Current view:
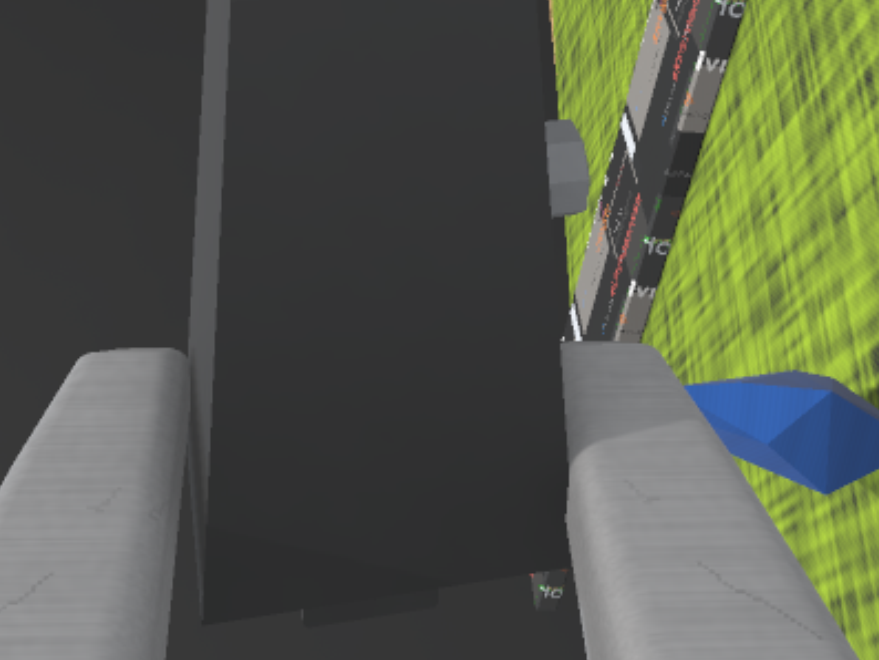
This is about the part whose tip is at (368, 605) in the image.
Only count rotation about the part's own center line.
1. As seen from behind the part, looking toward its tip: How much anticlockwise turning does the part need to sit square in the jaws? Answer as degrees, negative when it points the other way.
-9
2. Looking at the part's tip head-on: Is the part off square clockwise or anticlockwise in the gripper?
Clockwise
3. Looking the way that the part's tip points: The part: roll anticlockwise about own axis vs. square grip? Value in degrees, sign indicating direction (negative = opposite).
9
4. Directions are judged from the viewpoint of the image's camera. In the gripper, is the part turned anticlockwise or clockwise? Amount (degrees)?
9° anticlockwise
